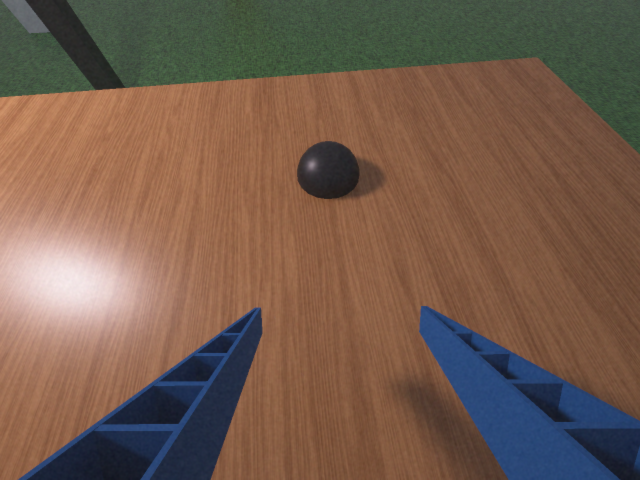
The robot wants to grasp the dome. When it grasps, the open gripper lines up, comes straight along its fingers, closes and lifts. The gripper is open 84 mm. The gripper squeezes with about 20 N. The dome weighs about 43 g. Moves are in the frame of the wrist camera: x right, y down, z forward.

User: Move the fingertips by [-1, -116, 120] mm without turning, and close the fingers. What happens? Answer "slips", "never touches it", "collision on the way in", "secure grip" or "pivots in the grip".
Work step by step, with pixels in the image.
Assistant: Open fingertips: [288, 167] and [371, 166]
Their height above the table: 11 mm
Way in: clear.
The fingers overlap it by 24 mm from their tips.
Width at the pads: 62 mm
Once gripped, the pads press on it about 15° from head-on.
Weight: about 43 g
Center of mass: [328, 165]
The pads can hold that.
Answer: secure grip

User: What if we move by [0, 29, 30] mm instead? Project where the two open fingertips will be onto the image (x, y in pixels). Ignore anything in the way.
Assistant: [272, 349] and [401, 348]

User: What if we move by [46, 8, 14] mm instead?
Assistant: [345, 325] and [489, 324]

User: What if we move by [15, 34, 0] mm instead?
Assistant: [289, 384] and [447, 383]

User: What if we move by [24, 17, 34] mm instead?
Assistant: [309, 329] and [435, 328]
